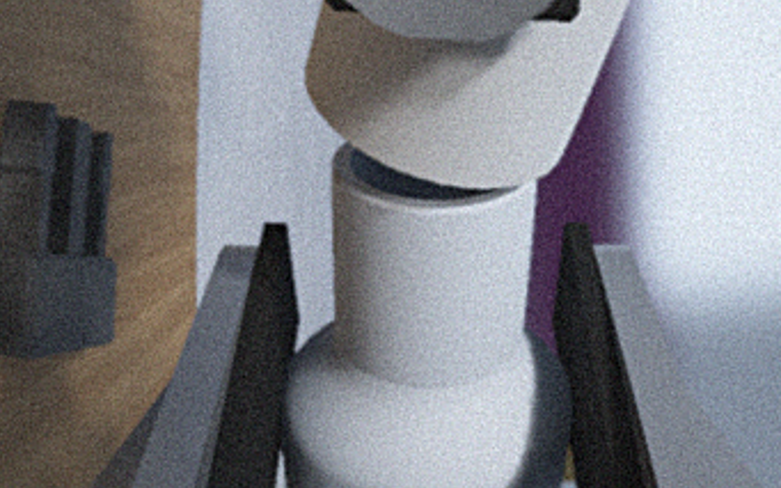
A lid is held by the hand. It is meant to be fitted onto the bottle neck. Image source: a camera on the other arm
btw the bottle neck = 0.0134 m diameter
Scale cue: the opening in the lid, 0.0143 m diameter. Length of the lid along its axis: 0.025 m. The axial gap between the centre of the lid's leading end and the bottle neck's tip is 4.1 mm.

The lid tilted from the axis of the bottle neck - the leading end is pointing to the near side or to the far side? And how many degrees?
9.5 degrees to the far side
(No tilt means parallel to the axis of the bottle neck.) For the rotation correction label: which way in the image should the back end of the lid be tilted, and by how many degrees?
Left, 15.0°
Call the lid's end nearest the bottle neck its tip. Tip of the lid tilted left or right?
Left
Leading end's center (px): [435, 104]
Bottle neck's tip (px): [434, 160]
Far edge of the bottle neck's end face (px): [435, 119]
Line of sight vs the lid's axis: 59.4 degrees
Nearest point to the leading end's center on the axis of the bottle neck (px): [435, 102]
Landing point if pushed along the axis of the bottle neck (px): [433, 161]
